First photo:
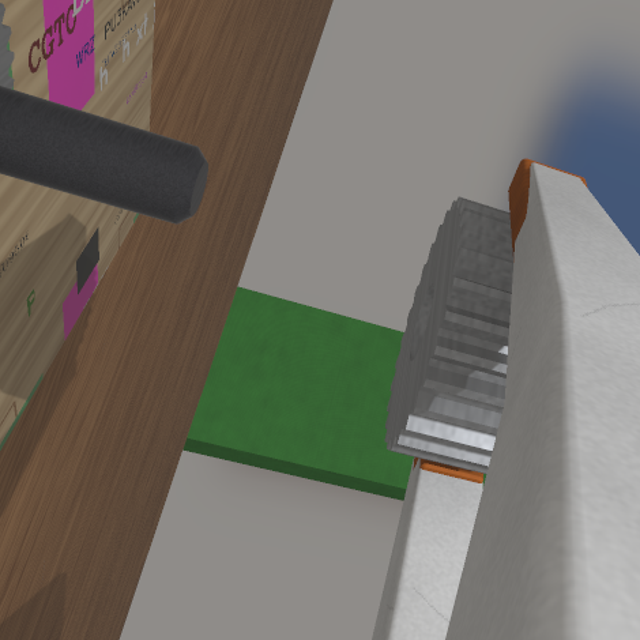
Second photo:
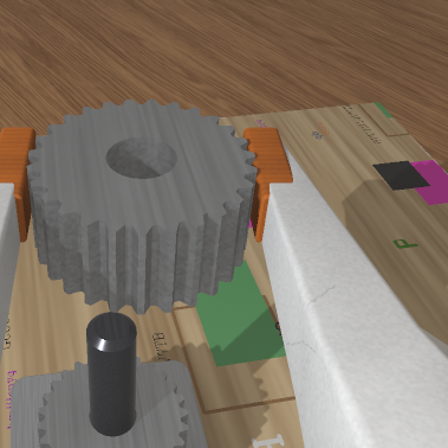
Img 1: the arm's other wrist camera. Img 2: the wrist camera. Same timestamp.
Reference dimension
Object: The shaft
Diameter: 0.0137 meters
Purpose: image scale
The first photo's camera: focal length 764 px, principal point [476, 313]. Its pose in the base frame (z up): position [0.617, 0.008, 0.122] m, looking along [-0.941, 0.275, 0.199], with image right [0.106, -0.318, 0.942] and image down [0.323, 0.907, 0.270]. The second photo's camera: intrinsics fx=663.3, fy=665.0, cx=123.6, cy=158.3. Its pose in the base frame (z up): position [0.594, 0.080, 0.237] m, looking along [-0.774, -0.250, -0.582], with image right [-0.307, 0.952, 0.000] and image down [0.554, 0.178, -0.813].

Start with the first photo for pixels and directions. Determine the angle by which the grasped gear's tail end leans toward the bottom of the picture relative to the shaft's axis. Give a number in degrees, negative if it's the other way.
0
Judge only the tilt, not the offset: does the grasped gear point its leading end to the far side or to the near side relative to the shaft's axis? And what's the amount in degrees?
0°
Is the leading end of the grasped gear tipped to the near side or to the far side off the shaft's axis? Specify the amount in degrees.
0°
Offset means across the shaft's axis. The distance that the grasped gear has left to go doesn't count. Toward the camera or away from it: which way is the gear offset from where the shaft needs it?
Toward
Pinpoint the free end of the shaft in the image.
[199, 189]
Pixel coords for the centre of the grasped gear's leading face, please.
[421, 322]
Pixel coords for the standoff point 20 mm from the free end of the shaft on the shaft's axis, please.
[314, 223]
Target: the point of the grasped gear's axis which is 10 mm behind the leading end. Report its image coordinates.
[475, 337]
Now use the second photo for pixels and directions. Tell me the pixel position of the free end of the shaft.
[111, 326]
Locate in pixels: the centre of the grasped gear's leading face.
[140, 233]
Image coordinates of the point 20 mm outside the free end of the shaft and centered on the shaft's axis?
[110, 273]
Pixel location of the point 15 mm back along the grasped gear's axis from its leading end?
[141, 179]
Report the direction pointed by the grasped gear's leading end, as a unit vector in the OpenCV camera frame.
[0.00, 0.81, 0.58]
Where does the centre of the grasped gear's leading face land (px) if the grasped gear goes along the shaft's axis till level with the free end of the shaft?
[137, 358]
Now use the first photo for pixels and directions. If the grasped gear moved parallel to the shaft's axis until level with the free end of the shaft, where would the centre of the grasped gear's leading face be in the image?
[175, 253]
